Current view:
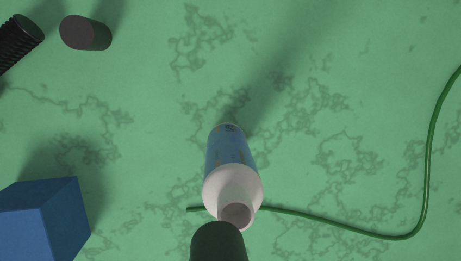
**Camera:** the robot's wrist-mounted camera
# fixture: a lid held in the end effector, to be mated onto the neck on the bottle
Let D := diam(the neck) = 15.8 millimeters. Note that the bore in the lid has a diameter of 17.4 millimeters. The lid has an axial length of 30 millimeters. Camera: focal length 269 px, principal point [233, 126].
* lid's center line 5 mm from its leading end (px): [218, 253]
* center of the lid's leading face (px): [217, 244]
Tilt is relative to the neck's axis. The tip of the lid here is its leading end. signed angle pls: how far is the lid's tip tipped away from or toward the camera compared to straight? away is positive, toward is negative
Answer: +4°
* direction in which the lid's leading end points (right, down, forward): [-0.11, -0.17, 0.98]
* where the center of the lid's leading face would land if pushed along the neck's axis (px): [217, 226]
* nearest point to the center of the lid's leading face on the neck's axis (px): [238, 233]
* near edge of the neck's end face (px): [235, 199]
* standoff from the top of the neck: 11.1 mm
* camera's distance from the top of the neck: 11.8 cm
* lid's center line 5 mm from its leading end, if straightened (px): [217, 254]
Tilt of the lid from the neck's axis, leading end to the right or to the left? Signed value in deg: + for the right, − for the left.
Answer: -3
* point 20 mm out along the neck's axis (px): [240, 249]
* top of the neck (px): [235, 216]
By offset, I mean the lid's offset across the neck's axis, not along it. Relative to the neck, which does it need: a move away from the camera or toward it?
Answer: toward
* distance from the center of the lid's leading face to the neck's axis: 9.1 mm
